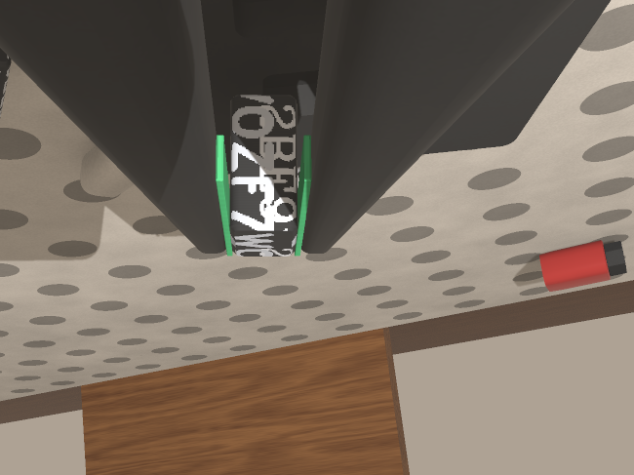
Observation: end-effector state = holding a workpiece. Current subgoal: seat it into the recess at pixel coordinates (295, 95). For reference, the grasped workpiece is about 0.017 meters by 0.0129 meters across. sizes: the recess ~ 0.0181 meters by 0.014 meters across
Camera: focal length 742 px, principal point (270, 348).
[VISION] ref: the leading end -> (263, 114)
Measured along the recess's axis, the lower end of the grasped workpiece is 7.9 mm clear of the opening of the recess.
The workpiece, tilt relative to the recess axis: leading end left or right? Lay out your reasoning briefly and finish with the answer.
Leading end at (263, 114)
20 mm back along its center line: (263, 206)
If it were straight, that would be at (274, 206)
The difference has a component of 10.6 px left
At about 5.02 px/mm, that's 10.6 / 5.02 = 2.1 mm
Its rear end leans asin(2.1 / 20) = 6° that way, so its leading end points right
So: Right
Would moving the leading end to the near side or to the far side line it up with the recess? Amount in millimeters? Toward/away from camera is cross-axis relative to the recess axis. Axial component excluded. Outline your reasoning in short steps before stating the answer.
Leading end at (263, 114), recess at (295, 95)
Gap along the axis ≈ 7.9 mm
Pushed straight in, it lands at (259, 79)
Its miss has a component of 21.1 px to the near side
Scale that way ≈ 2.53 px/mm
Offset = 21.1 / 2.53 = 8.3 mm
So: Far side, 8.3 mm
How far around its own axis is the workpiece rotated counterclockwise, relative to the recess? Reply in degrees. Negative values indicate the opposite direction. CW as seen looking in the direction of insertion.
-1
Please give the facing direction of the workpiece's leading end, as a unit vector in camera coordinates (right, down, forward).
[0.00, -0.98, 0.19]
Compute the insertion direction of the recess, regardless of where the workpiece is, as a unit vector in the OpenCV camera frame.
[-0.11, -0.98, 0.19]
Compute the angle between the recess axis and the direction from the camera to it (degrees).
60°
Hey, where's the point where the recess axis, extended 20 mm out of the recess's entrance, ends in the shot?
(305, 181)
